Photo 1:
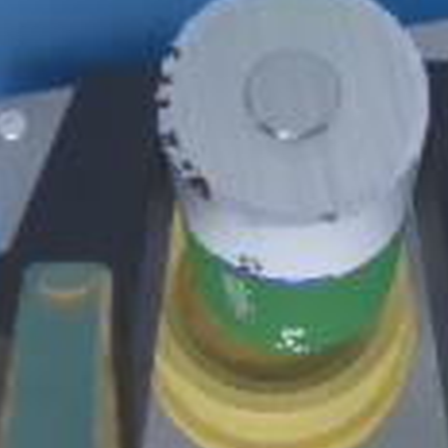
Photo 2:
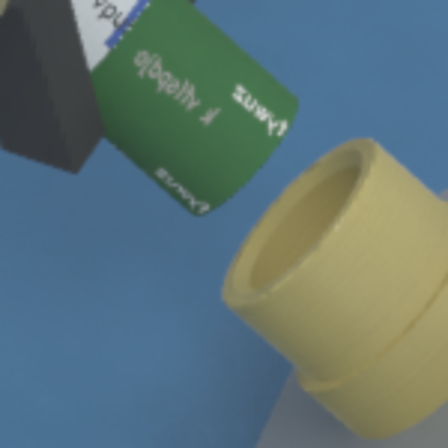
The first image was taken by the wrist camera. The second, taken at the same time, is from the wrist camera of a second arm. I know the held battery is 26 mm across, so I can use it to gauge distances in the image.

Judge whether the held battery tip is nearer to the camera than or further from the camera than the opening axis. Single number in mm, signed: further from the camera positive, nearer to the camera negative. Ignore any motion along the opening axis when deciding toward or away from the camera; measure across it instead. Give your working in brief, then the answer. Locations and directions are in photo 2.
Photo 2: tip at (245, 157), opening at (296, 220)
Photo 1: tip at (294, 251), opening at (273, 281)
Let g be the gap along the axis, d the offset away from photo 2's camera, and s the offset downward in photo 2
s ≈ -2.3 mm
In photo 2 it looks 13.1 mm out along the axis: 0.96 g + 0.29 d = 13.1
In photo 1 it looks 3.6 mm out along the axis: 0.27 g + 0.77 d + 0.58 s = 3.6
Solving: g = 13.1 mm, d = 1.8 mm
=> 1.8
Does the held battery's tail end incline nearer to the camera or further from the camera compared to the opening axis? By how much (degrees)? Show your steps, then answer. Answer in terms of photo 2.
If it were straight, the held battery would be seen about 76° from end-on
It's seen about 76° from end-on
Its tail end leans 76 - 76 = 0°
=> 0°
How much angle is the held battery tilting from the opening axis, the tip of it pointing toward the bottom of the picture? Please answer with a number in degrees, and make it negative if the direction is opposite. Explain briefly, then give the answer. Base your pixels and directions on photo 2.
Tip at (245, 157)
30 mm back along its center line: (111, 38)
If it were straight, that would be at (110, 38)
The difference has a component of 0.3 px toward the top of the picture
At about 6.14 px/mm, that's 0.3 / 6.14 = 0.0 mm
Its tail end leans asin(0.0 / 30) = 0° that way
=> 0
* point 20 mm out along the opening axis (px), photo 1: (270, 236)
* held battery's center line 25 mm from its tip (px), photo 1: (294, 185)
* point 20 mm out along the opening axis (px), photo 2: (207, 142)
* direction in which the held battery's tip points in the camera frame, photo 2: [0.75, 0.65, 0.12]
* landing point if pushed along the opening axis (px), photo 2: (303, 208)
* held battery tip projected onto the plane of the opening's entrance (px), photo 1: (295, 280)
